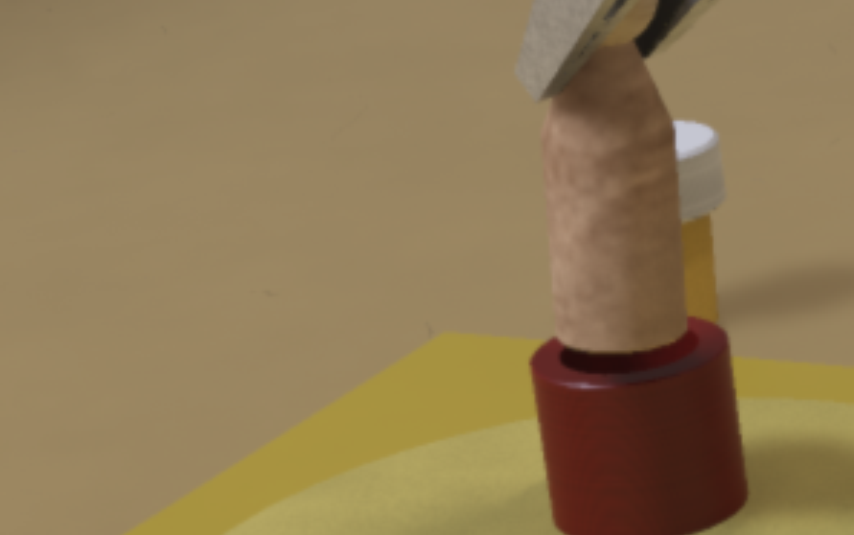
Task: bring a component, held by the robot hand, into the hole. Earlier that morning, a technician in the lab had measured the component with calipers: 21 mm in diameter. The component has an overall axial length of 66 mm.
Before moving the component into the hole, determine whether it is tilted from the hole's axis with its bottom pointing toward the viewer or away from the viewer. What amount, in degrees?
2° toward
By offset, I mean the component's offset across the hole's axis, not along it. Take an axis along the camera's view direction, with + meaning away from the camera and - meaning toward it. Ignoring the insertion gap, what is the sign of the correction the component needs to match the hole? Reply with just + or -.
+
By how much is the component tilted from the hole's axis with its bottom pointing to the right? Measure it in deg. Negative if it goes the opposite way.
-4
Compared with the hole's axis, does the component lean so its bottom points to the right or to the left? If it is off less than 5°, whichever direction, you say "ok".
ok
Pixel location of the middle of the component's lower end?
(622, 333)
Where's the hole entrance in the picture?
(629, 348)
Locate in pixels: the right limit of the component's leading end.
(684, 328)
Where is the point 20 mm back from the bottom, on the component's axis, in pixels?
(613, 214)
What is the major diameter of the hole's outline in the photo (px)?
141
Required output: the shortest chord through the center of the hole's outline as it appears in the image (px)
48
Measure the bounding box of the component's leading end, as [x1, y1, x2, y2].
[559, 314, 684, 352]
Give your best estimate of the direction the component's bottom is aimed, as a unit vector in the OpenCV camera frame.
[0.01, 0.95, 0.31]
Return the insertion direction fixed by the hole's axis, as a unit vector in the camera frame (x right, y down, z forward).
[0.07, 0.93, 0.35]
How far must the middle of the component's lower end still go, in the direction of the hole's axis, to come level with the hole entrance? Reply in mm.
7.7 mm
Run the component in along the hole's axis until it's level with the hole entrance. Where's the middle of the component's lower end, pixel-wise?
(628, 377)
